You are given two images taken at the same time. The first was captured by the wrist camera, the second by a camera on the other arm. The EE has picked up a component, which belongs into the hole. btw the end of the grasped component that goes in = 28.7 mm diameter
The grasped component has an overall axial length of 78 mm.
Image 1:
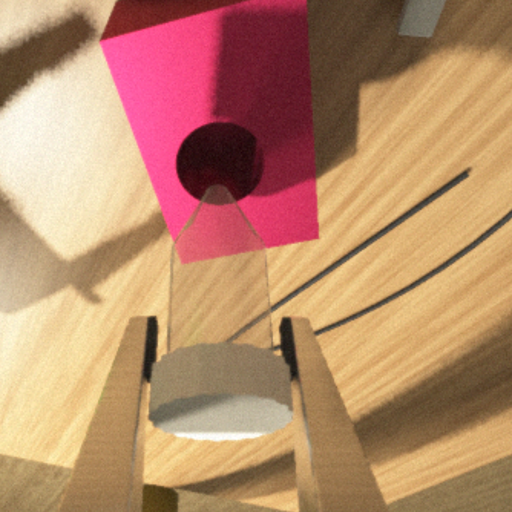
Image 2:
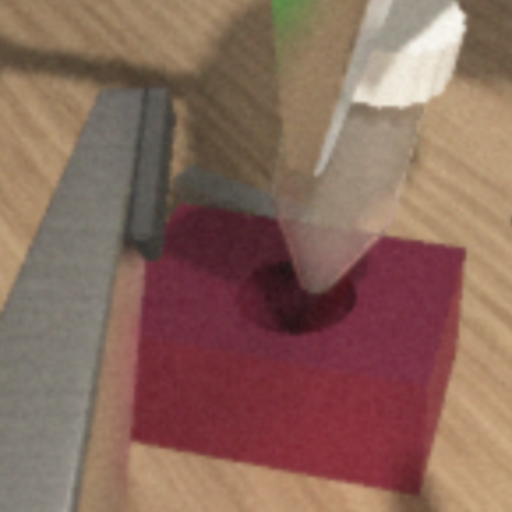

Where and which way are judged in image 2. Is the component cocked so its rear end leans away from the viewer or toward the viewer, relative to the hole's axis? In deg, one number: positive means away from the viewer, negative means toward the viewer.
-6
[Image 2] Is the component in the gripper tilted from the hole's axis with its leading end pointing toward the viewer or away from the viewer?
Away
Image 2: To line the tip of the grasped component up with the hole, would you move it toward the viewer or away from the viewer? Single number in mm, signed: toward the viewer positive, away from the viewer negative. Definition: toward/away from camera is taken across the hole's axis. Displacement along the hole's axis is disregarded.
-3.4
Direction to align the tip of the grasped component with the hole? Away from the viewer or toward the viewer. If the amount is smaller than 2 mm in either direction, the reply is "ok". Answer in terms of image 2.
Away
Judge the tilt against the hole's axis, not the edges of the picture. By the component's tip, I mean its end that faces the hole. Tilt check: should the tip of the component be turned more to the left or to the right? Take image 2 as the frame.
right
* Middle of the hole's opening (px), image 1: [220, 166]
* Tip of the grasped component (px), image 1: [217, 193]
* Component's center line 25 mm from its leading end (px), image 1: [218, 252]
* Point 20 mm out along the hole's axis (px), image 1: [221, 201]
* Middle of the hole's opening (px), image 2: [296, 295]
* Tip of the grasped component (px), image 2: [314, 282]
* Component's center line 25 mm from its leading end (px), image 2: [333, 203]
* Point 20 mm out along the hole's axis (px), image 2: [296, 229]
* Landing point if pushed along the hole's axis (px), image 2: [314, 304]
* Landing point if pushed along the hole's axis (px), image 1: [217, 181]
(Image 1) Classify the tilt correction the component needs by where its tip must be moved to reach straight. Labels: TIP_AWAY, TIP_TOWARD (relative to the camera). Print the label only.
TIP_AWAY
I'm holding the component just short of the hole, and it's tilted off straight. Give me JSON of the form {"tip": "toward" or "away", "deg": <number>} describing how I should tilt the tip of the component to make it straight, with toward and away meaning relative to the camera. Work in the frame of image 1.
{"tip": "away", "deg": 11}
